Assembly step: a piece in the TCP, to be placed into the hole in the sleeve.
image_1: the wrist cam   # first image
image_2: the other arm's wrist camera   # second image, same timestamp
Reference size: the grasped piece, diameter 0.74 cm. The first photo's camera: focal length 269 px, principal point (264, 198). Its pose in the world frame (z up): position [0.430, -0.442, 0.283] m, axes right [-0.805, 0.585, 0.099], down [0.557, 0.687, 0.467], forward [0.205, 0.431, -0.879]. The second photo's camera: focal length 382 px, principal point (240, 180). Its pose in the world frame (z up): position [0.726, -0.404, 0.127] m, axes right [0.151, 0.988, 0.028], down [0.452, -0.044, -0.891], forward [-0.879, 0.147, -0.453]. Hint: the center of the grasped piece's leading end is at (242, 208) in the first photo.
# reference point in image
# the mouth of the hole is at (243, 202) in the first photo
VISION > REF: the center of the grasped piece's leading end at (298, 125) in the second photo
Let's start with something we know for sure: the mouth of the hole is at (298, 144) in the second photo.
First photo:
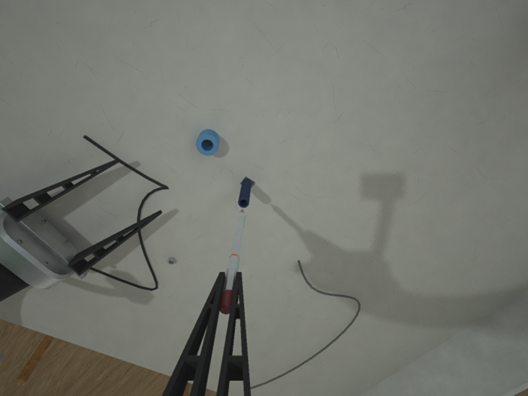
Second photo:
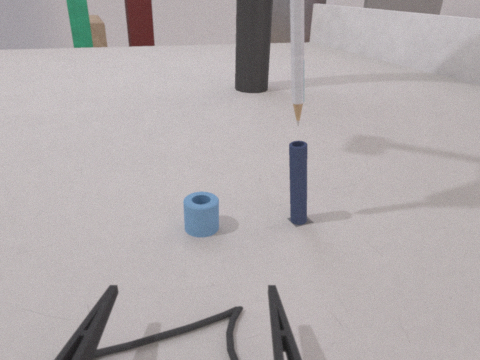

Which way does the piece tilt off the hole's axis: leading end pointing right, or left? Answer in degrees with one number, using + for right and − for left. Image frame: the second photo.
0.1
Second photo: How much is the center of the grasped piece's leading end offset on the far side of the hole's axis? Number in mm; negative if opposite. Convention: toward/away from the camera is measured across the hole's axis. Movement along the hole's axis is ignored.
0
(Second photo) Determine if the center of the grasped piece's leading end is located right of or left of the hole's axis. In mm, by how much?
0 mm
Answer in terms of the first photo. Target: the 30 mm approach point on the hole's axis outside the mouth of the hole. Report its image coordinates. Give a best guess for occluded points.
(241, 216)
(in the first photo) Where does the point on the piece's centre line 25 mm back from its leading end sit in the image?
(240, 220)
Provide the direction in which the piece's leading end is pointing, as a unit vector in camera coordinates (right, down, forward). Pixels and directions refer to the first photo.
[0.00, -0.40, 0.92]
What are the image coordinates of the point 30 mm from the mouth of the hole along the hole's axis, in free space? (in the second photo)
(297, 98)
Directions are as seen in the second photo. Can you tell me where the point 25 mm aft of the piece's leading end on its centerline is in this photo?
(297, 86)
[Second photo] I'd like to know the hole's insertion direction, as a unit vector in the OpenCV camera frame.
[0.08, 0.86, 0.50]
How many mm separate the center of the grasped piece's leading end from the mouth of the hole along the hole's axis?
12 mm
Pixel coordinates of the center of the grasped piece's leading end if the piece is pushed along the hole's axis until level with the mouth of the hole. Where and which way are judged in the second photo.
(298, 144)
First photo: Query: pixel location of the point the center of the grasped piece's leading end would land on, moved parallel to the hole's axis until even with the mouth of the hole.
(243, 203)
